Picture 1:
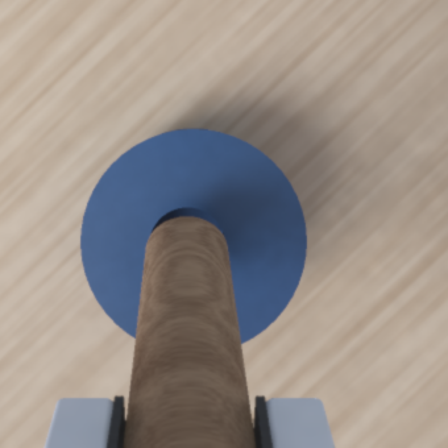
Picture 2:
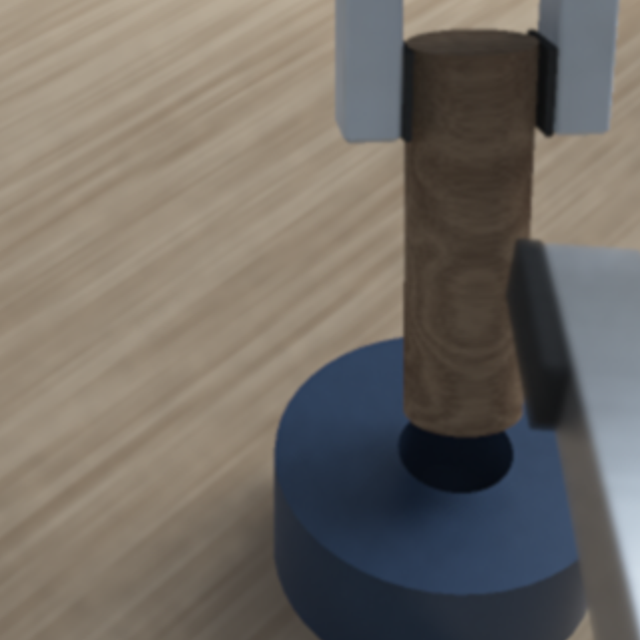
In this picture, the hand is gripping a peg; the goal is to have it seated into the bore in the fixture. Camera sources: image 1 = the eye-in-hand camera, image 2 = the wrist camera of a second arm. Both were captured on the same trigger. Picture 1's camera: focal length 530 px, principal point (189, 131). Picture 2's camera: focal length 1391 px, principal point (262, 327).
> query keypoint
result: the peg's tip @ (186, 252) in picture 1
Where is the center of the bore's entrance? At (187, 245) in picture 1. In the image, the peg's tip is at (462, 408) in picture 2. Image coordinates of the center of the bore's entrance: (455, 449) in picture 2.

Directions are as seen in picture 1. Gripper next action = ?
Tilt the peg's tail end 20° up in the image, pivoting on its leading end. Move the peg 1 mm down in the image. Then push it straight in.
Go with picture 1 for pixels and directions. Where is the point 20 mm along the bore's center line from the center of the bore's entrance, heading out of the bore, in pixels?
(186, 260)
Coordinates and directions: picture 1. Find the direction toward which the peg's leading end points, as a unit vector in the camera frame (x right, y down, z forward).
[-0.01, -0.36, 0.93]
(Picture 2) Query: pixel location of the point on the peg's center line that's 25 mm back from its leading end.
(465, 301)
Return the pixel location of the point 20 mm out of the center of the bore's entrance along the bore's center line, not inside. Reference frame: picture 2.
(464, 386)
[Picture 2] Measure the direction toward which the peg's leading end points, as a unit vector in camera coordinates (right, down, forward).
[0.03, 0.92, 0.39]
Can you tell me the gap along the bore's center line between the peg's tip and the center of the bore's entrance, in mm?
14 mm
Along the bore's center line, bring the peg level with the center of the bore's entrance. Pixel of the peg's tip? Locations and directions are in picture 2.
(456, 453)
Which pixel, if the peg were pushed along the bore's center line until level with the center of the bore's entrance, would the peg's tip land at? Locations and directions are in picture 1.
(187, 242)
